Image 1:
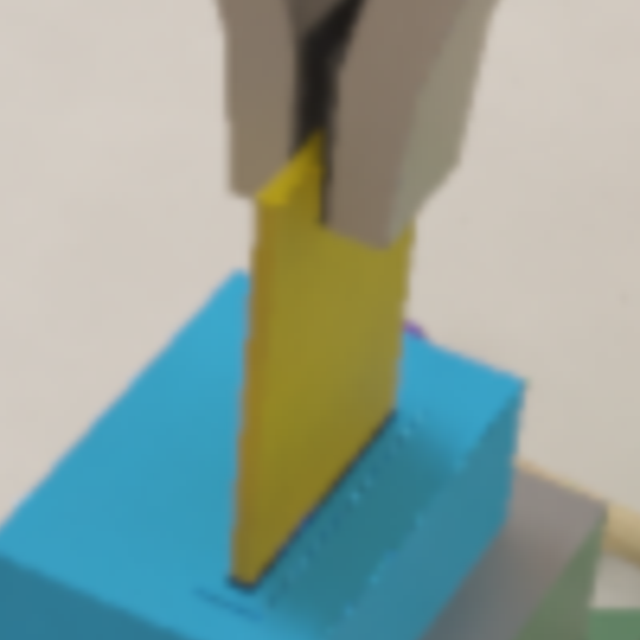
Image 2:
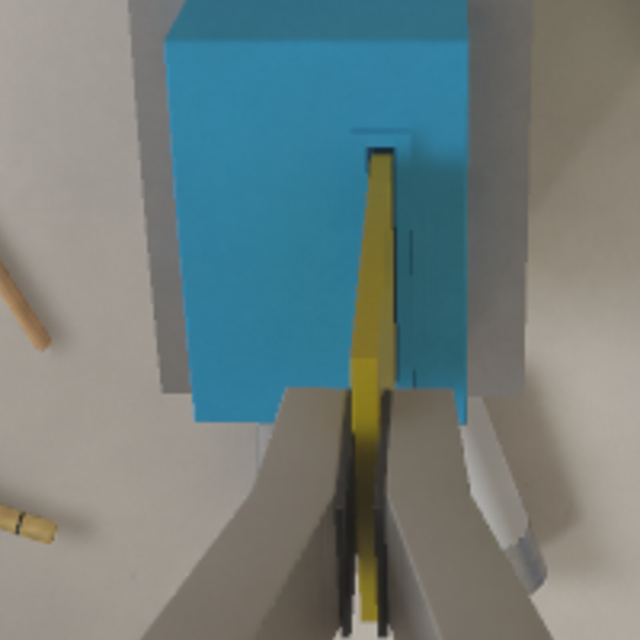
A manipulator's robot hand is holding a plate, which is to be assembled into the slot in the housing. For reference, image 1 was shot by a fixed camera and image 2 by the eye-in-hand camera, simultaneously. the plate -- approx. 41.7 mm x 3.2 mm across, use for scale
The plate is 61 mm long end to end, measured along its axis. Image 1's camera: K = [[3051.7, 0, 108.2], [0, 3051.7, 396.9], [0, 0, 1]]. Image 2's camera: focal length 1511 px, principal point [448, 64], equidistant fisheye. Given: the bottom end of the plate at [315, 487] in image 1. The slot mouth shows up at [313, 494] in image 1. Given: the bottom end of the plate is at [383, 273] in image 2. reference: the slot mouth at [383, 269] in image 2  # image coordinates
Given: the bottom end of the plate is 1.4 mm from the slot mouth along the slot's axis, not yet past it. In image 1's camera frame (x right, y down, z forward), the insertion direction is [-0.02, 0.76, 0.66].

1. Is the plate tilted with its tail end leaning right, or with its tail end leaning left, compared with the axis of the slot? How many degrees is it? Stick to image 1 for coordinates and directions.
0°
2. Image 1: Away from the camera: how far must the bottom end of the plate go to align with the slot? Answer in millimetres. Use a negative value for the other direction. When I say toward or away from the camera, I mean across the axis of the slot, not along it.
0
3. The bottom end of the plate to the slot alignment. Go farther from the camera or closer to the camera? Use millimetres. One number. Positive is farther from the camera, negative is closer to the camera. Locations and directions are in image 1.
0
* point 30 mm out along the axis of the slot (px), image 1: [329, 321]
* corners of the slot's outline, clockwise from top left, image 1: [372, 399], [400, 410], [251, 596], [221, 583]
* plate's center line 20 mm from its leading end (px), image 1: [325, 374]
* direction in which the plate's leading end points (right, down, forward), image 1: [-0.02, 0.75, 0.66]
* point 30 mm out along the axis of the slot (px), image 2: [375, 364]
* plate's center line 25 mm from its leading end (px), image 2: [378, 352]
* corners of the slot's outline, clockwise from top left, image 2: [366, 147], [394, 147], [398, 381], [372, 381]
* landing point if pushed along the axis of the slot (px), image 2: [383, 269]
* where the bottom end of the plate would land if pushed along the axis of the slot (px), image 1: [314, 495]
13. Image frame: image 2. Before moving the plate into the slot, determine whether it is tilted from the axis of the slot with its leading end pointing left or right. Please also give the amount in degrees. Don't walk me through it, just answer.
0°
